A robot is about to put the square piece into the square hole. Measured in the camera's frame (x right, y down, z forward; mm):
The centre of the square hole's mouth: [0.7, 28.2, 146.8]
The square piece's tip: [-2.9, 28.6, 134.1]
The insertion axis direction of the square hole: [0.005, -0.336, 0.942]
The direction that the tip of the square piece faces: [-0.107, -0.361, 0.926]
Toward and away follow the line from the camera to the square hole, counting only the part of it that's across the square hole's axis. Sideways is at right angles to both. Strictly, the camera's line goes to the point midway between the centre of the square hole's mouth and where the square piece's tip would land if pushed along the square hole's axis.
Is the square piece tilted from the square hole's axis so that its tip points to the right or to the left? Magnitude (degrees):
left, 6°

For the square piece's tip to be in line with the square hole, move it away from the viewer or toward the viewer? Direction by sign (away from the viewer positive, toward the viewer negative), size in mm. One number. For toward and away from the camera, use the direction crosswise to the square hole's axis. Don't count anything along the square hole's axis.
+3.7

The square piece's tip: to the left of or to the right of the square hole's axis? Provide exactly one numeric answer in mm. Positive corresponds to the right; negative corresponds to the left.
-3.7

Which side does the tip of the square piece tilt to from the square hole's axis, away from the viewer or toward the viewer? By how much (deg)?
toward, 2°
